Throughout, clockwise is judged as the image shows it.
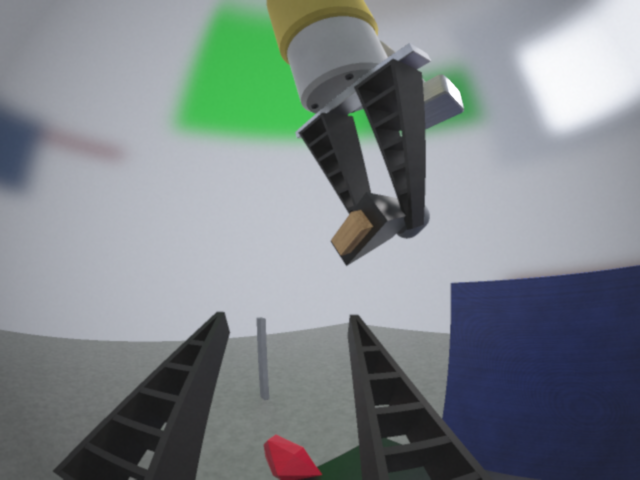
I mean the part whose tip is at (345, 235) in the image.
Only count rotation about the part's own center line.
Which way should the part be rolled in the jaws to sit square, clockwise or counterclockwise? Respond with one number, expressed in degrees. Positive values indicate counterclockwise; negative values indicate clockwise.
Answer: -28
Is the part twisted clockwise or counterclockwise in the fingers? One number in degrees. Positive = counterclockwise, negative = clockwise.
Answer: +28
